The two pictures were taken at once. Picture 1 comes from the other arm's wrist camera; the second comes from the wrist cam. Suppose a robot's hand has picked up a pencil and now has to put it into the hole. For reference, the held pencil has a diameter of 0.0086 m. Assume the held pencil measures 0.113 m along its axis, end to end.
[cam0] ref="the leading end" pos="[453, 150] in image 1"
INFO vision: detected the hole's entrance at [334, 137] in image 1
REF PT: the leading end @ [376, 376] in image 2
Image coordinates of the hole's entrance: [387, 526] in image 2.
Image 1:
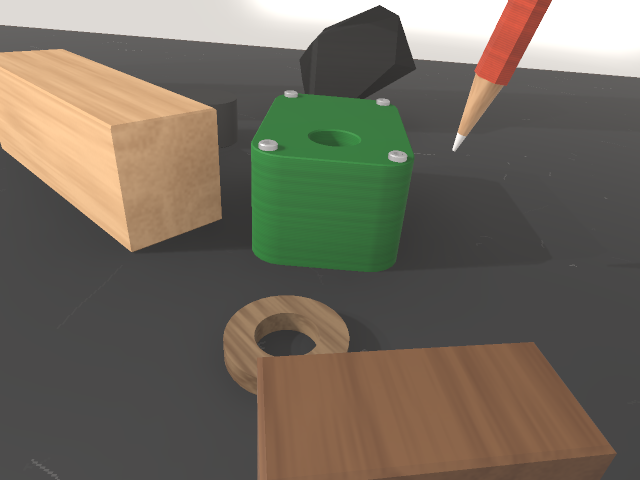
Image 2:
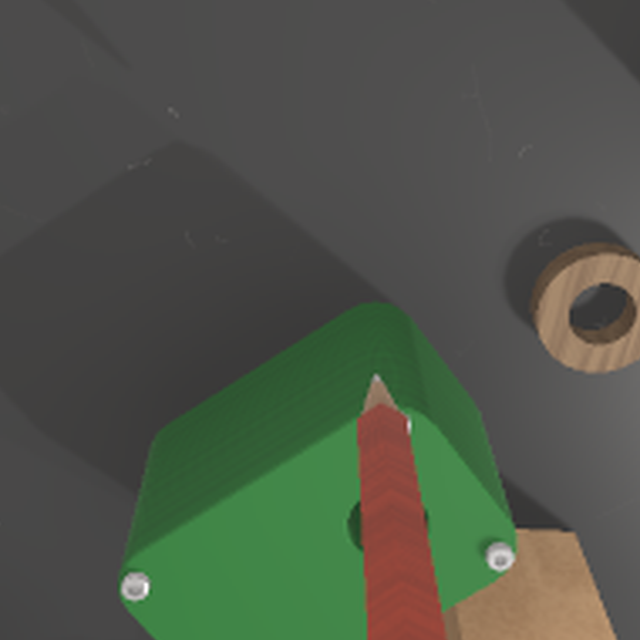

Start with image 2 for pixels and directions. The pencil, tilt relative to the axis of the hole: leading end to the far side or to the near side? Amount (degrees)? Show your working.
If it were straight, the pencil would be seen about 36° from end-on
It's seen about 23° from end-on
Its back end leans 36 - 23 = 13° to the near side, so its leading end points to the far side
Final answer: Far side, 13°

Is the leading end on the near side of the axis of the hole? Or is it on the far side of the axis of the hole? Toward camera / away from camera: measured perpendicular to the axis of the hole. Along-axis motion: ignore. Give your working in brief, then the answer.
Image 2: leading end at [376, 376], hole at [387, 526]
Image 1: leading end at [453, 150], hole at [334, 137]
Let g be the gap along the axis, d the offset away from image 2's camera, and s the offset to the right in image 2
s ≈ 1.4 mm
In image 2 it looks -22.3 mm out along the axis: 0.7 g + 0.71 d = -22.3
In image 1 it looks 31.6 mm across the axis (right is positive): -0.89 d - 0.46 s = 31.6
Solving: g = 4.9 mm, d = -36.2 mm
Final answer: Near side
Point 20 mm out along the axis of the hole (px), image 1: [340, 68]
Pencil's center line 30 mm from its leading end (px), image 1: [512, 34]
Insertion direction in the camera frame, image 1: [-0.08, 0.86, 0.51]
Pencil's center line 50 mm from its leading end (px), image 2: [397, 559]
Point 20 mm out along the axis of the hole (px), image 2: [399, 624]
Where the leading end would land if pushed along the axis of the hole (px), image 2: [373, 358]
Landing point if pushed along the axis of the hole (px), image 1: [449, 168]

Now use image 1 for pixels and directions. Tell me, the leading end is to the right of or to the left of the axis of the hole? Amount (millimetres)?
Right, 33.6 mm

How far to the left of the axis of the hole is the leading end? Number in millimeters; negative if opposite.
-33.6
